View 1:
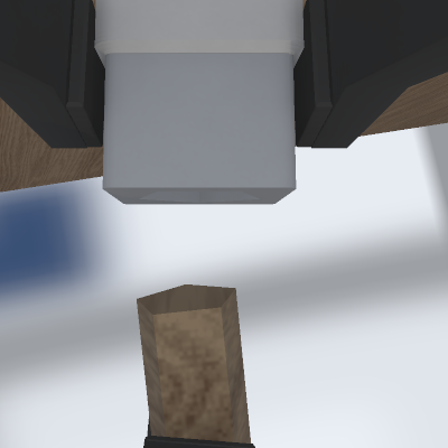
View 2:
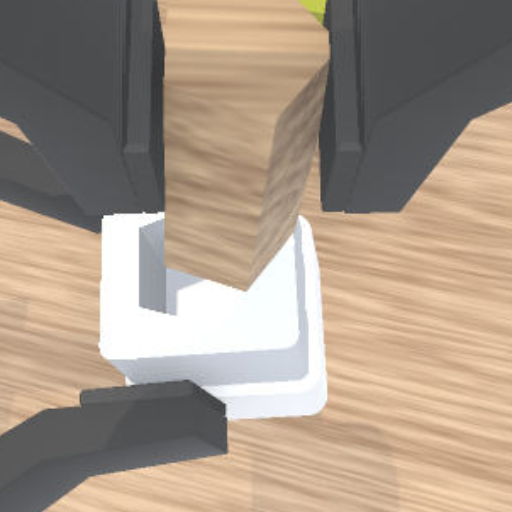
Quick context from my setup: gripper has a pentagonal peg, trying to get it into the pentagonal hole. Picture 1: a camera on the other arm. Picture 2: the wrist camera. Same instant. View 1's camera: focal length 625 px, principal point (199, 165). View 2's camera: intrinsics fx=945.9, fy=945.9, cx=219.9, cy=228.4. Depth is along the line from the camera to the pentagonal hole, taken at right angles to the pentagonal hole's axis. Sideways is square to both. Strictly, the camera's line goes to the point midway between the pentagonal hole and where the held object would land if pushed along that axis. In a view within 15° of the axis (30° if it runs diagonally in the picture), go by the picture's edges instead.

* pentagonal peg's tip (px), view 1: (186, 298)
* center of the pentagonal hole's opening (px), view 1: (199, 197)
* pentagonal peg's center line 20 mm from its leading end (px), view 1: (199, 418)
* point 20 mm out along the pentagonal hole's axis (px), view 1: (199, 331)
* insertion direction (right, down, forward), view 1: [0.00, -0.99, 0.15]
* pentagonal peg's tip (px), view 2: (223, 230)
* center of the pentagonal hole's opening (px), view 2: (196, 262)
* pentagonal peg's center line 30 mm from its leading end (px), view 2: (240, 78)
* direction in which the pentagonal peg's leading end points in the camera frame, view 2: [-0.05, 0.47, 0.88]
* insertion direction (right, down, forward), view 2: [0.16, 0.37, 0.91]
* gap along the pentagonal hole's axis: 15.6 mm
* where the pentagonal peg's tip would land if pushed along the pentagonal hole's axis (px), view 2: (241, 272)
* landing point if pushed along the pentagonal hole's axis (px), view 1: (186, 200)
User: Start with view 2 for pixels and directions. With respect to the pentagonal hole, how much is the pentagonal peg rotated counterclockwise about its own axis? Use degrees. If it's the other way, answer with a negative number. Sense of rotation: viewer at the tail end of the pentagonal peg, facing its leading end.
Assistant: -1
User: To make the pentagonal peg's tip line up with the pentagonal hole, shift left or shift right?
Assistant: left
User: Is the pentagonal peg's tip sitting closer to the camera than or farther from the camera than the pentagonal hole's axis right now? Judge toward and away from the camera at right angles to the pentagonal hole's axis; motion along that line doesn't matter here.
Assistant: closer
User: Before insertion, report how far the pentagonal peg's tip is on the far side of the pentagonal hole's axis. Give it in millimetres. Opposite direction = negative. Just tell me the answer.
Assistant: -4.4
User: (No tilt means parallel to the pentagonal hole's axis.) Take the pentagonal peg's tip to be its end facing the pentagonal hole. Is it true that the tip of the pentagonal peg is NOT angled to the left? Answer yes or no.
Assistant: no
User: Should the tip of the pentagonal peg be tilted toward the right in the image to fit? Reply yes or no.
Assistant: yes
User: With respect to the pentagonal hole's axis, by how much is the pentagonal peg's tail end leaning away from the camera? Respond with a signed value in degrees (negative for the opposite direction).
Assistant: +1
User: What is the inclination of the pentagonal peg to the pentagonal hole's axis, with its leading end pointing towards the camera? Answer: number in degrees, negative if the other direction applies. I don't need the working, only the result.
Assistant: +1
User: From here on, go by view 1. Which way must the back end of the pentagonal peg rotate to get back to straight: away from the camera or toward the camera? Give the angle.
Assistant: Toward the camera, 12°
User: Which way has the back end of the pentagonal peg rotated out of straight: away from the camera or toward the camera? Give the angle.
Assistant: Away from the camera, 12°
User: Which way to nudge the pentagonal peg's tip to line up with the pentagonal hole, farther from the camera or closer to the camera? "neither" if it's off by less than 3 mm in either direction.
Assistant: closer
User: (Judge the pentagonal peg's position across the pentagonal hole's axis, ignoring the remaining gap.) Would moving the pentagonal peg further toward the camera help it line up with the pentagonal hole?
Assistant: Yes
